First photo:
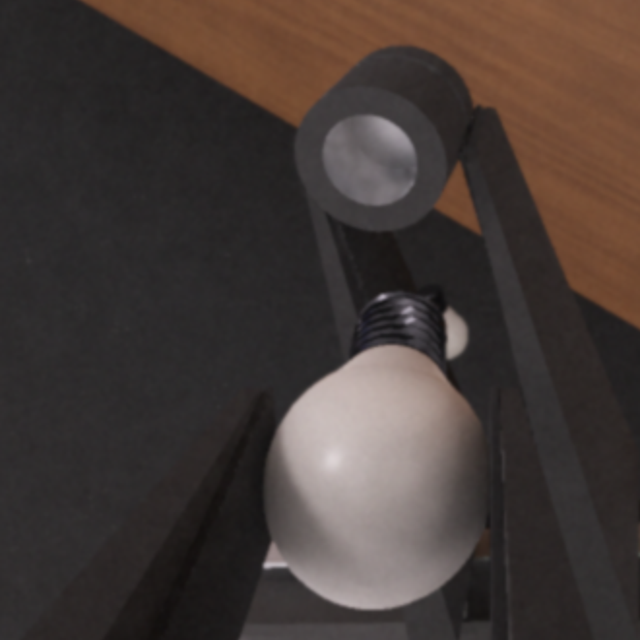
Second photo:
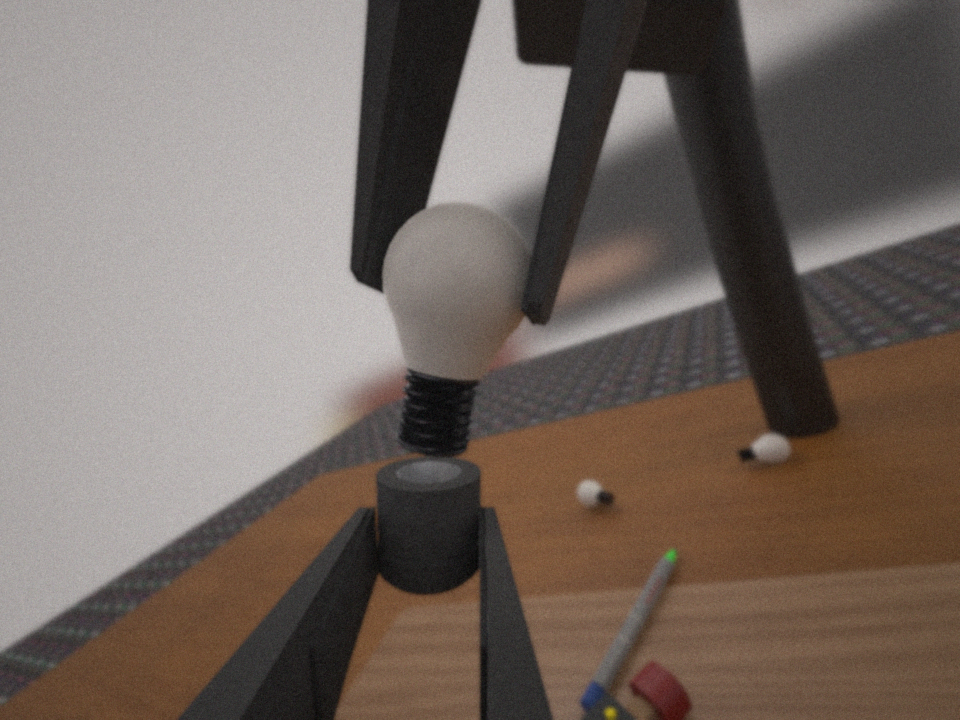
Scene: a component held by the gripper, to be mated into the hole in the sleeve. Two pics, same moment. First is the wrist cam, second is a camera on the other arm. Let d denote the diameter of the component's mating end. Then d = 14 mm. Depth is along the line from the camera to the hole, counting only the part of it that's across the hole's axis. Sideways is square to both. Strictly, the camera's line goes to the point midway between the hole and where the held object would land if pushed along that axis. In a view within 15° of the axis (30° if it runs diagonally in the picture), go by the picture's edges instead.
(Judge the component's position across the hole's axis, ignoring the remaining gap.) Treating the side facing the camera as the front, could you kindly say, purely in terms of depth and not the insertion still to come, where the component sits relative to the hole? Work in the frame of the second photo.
In front of it
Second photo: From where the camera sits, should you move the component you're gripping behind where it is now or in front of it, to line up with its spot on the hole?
Behind
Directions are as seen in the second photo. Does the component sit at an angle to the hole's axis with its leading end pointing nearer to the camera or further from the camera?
Further
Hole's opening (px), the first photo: [369, 161]
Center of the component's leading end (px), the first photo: [402, 328]
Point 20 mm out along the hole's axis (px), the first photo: [325, 220]
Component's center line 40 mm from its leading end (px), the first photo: [369, 547]
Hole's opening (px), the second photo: [429, 471]
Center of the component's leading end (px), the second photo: [431, 444]
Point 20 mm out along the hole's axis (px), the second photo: [428, 387]
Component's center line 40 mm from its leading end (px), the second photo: [468, 223]
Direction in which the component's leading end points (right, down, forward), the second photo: [-0.18, 0.98, 0.13]
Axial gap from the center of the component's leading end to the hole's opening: 13 mm
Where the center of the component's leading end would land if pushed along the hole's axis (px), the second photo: [431, 511]
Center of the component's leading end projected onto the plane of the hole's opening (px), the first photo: [423, 283]
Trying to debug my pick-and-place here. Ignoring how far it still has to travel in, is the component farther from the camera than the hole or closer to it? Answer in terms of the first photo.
Farther
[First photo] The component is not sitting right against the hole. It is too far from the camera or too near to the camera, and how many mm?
Too far from the camera, by 15 mm.
